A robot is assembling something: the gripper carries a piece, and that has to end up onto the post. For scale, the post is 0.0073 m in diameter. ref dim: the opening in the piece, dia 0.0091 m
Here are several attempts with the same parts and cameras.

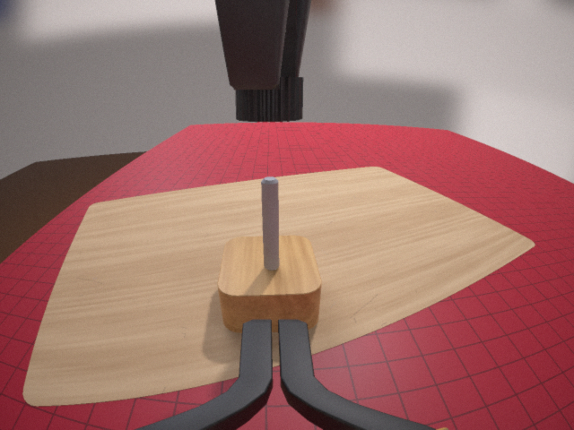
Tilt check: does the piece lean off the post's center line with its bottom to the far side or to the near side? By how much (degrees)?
0.0°
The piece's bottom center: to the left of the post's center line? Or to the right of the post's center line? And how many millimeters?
0 mm
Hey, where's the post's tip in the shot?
(269, 178)
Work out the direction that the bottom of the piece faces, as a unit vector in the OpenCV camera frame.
[-0.01, 0.92, 0.40]

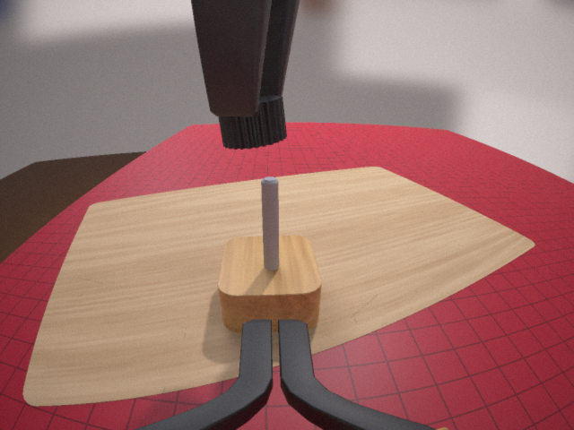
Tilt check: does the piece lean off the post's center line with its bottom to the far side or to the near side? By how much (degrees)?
far side, 3.2°
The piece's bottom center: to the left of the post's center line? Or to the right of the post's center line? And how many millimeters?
left, 6 mm
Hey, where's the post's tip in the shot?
(269, 178)
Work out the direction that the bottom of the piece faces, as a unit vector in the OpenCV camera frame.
[0.10, 0.88, 0.46]

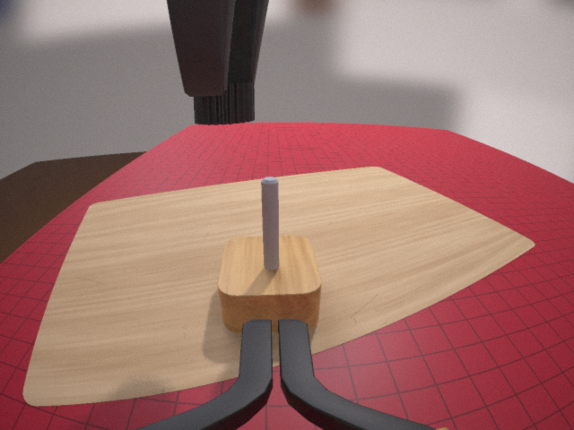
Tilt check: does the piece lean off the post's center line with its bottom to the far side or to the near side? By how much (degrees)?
0.0°
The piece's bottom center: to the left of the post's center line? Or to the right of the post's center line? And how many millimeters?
left, 18 mm
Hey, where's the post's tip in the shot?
(269, 178)
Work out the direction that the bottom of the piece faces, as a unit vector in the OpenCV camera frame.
[-0.01, 0.92, 0.40]

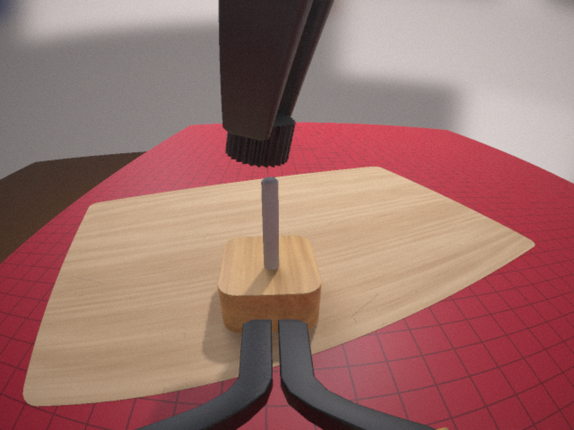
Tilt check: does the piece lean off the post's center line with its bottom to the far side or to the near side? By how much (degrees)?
far side, 8.4°
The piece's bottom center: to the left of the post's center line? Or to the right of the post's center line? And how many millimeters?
left, 5 mm
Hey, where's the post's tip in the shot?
(269, 178)
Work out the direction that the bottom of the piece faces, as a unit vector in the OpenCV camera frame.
[-0.19, 0.84, 0.50]
